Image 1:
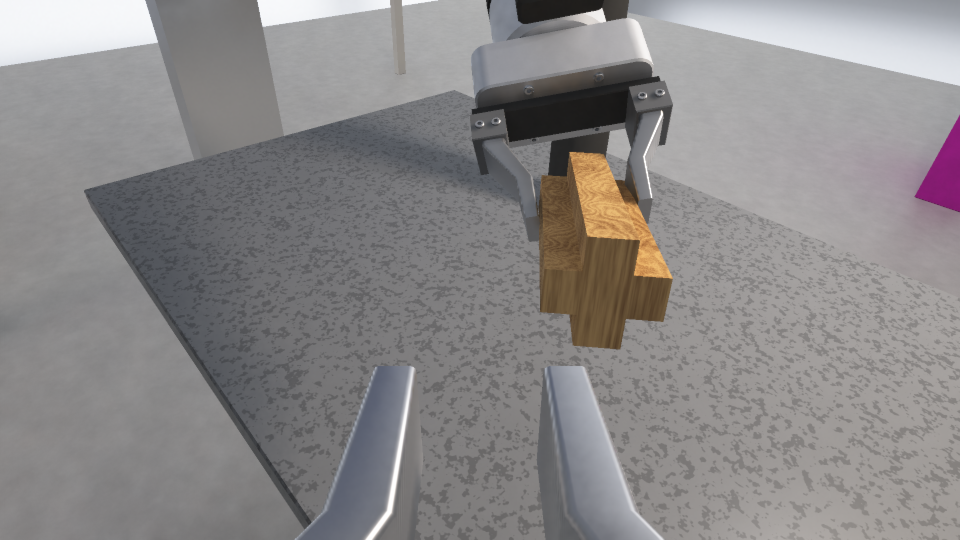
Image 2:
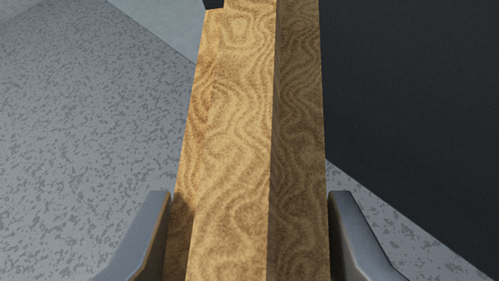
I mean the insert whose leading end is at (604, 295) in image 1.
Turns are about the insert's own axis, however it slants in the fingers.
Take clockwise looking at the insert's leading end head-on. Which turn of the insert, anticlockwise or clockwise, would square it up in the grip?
anticlockwise
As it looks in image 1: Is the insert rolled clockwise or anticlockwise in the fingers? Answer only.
clockwise
